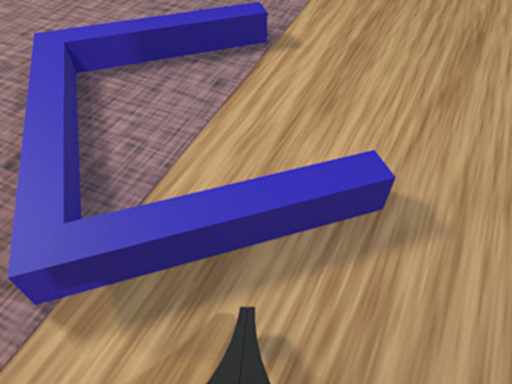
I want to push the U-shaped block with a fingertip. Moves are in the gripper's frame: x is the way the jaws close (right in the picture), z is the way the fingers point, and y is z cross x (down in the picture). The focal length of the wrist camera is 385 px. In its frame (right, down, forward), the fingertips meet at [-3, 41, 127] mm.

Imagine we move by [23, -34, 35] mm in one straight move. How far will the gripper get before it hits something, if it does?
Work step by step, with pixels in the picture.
Path of the gripper's tip: [247, 316] to [308, 196]
Height above the table: 5 mm to 10 mm
After 39 mm, a finger hits the U-shaped block at [289, 218].
Answer: About 39 mm

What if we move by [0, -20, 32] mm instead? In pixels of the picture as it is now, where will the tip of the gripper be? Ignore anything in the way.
[251, 230]

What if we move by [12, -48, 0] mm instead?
[288, 173]

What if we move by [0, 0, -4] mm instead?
[247, 322]

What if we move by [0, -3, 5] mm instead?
[248, 299]
